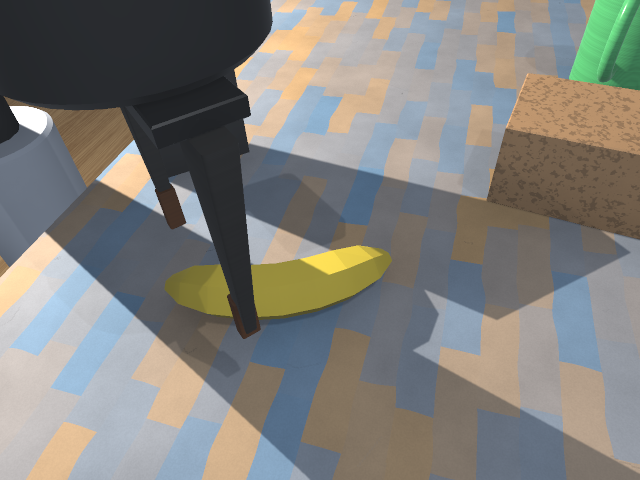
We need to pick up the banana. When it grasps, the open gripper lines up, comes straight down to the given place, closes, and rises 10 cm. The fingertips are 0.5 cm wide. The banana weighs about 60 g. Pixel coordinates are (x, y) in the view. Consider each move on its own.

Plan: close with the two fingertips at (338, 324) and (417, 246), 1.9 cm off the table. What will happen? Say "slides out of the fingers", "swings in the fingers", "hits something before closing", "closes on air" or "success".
closes on air

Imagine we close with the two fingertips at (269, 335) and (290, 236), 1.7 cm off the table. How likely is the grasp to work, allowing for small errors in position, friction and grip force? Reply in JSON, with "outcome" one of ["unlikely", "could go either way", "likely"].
{"outcome": "could go either way"}

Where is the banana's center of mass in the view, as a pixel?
(279, 284)

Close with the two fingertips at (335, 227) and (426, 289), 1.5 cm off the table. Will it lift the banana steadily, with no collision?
No

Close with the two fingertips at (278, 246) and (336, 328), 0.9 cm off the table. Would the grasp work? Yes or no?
Yes
